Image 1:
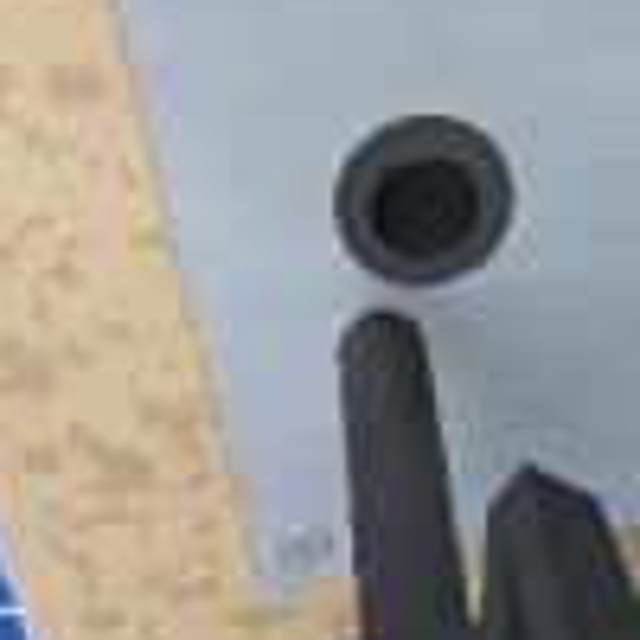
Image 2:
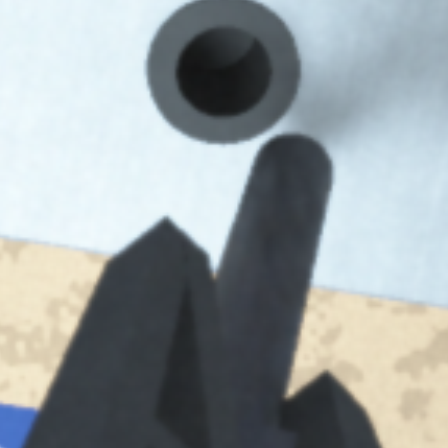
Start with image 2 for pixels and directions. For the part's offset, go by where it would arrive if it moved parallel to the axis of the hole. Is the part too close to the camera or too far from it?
Too far
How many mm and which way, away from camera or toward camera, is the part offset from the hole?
7.6 mm away from the camera.
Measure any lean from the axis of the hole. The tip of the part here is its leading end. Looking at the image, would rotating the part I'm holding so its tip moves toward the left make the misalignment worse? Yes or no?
No
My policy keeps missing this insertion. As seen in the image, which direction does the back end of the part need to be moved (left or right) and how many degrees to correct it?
Right, 11.9 degrees
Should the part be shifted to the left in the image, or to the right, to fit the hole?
It should be shifted to the left.
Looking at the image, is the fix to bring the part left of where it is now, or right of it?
The fix is to bring it left.
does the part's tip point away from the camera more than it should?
yes
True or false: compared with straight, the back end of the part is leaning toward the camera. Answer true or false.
true
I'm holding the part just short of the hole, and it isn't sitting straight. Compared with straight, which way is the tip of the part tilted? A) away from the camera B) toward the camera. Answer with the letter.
A
